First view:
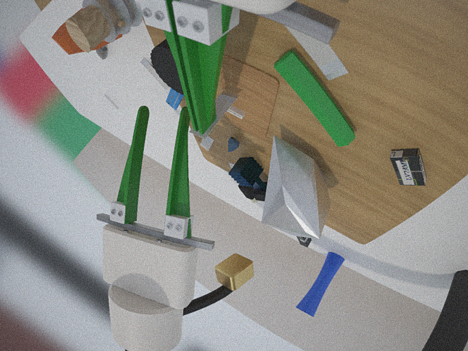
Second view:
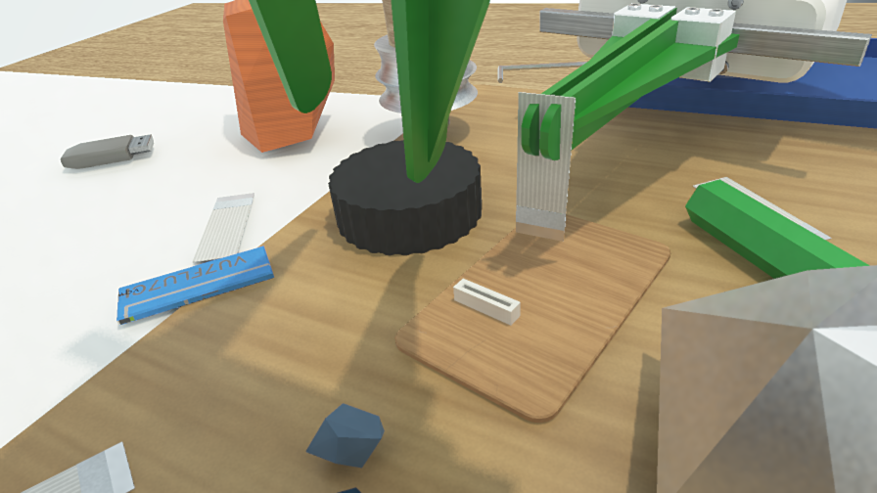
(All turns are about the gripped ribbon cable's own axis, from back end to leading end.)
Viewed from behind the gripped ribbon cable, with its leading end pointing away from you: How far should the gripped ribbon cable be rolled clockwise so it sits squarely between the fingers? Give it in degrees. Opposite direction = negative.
14
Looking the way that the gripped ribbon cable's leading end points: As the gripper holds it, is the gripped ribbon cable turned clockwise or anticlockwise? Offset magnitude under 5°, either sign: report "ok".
Anticlockwise
